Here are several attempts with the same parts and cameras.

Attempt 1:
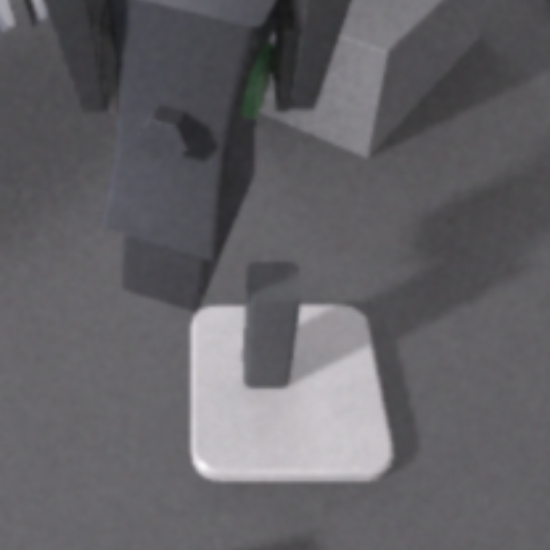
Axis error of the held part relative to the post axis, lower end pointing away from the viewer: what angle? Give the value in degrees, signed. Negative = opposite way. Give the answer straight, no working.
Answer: -1
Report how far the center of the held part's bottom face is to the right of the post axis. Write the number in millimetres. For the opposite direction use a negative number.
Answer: -24

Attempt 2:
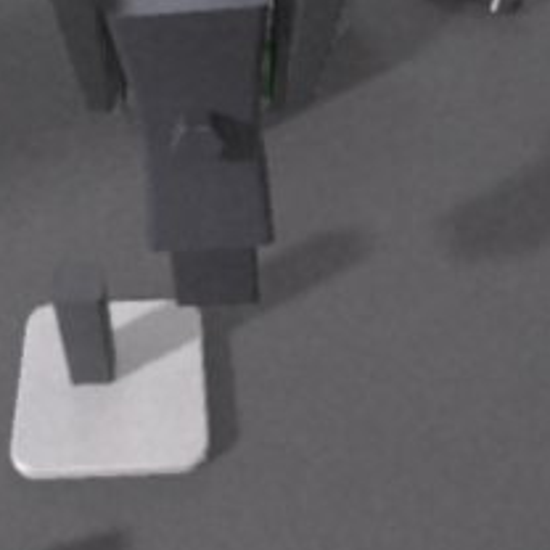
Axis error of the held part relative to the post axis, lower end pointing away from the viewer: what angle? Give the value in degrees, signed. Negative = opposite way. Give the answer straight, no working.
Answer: -3
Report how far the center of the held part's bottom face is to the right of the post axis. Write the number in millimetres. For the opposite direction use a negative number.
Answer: 32

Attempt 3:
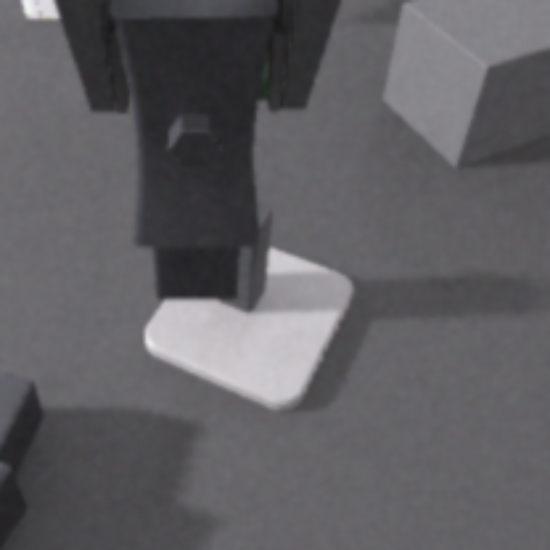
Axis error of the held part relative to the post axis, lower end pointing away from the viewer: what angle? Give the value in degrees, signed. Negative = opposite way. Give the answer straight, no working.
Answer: 0
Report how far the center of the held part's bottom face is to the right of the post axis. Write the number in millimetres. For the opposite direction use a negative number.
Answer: -12

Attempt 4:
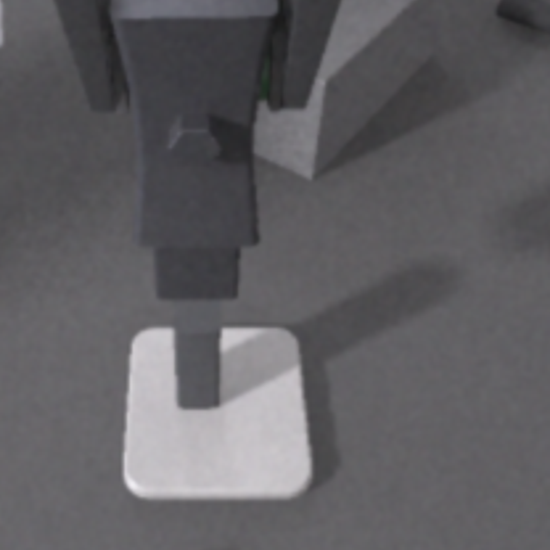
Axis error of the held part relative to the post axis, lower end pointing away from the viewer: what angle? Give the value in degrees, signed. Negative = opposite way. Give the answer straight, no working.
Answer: 0
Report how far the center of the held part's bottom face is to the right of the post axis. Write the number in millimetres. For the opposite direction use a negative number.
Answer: 0

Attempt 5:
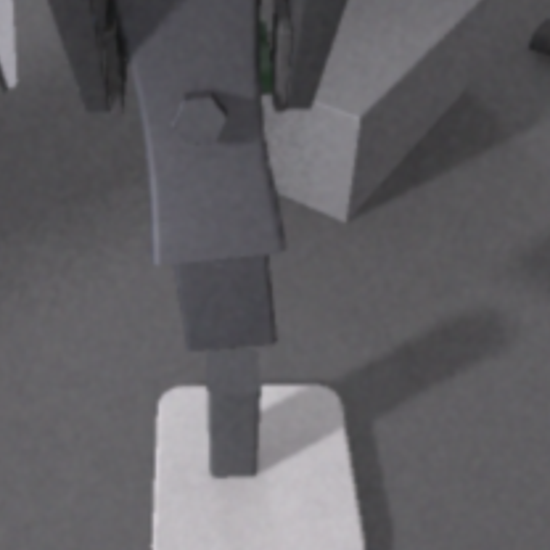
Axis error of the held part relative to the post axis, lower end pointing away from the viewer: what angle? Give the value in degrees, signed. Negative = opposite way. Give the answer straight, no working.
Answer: -16
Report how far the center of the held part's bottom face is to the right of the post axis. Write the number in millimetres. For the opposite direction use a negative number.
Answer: -1

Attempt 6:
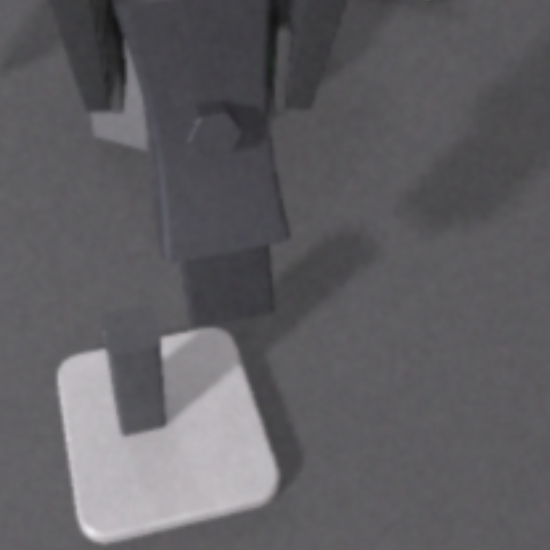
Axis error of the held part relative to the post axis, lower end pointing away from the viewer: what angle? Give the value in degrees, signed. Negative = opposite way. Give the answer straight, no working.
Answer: -9
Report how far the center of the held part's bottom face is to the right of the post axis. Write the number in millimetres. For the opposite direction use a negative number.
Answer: 22

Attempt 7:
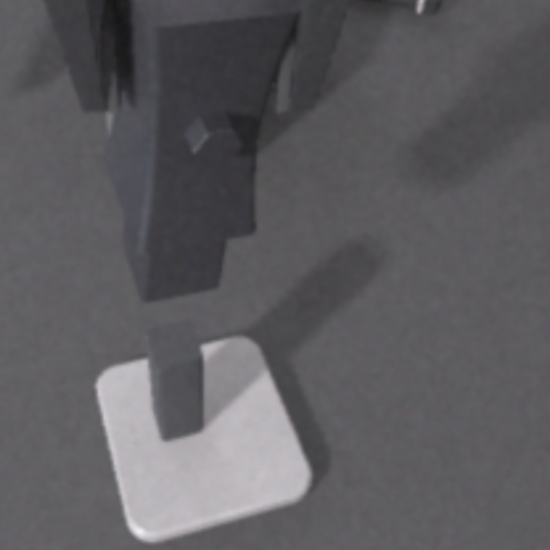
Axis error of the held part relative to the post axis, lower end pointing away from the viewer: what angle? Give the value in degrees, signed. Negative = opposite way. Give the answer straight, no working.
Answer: 1

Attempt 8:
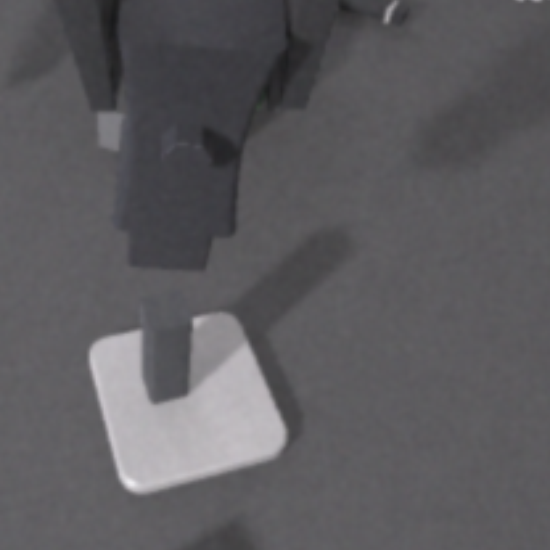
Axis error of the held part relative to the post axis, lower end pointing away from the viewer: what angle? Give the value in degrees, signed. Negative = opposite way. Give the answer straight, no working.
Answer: 11
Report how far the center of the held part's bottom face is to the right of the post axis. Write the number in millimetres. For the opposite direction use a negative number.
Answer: 0
